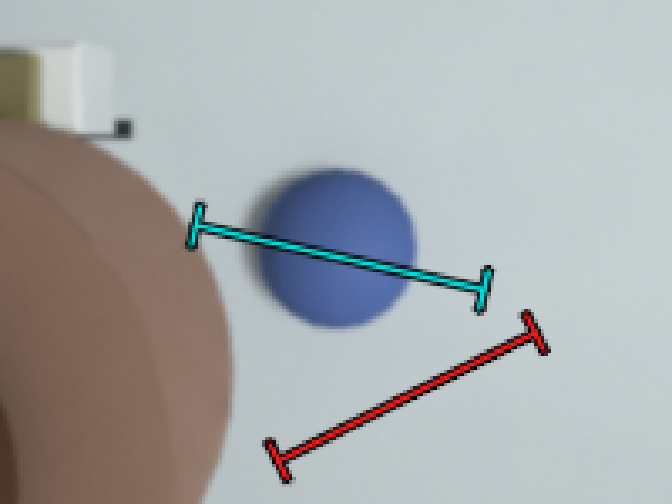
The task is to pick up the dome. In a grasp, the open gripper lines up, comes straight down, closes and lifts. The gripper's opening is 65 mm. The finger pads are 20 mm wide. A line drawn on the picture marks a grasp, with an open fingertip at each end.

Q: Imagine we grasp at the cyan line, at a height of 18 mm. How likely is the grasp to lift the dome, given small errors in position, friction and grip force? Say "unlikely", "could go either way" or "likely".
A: unlikely
